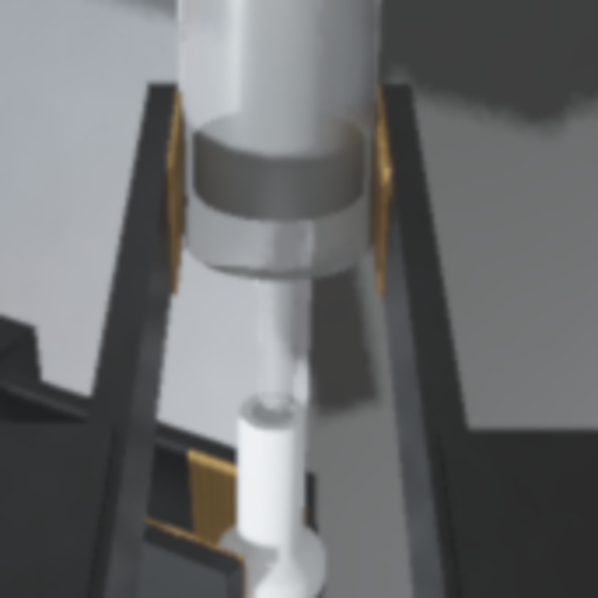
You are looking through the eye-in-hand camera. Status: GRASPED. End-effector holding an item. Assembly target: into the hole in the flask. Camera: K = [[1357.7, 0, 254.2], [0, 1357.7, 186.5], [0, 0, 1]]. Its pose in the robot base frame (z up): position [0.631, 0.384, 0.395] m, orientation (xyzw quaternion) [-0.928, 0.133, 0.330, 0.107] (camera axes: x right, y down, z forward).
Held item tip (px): (277, 401)
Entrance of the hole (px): (272, 411)
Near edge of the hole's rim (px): (272, 424)
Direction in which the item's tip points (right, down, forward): [0.00, 0.92, 0.39]
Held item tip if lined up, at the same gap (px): (273, 391)
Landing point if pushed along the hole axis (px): (277, 421)
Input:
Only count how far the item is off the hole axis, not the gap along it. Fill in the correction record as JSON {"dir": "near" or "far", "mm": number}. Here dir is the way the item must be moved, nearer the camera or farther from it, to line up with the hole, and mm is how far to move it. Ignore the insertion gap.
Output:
{"dir": "far", "mm": 2}
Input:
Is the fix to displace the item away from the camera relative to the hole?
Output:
Yes
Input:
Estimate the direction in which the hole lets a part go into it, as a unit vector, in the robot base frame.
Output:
[-0.55, -0.71, -0.44]
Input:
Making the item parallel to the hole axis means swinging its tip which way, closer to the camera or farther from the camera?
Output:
Farther
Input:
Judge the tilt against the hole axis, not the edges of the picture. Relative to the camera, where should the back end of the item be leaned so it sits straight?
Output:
Toward the camera
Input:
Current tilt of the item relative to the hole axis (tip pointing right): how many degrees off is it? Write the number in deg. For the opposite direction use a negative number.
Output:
1
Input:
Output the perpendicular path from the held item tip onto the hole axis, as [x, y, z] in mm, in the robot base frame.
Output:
[-1.2, 1.5, -0.9]
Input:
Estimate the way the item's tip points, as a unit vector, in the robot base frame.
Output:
[-0.52, -0.75, -0.40]
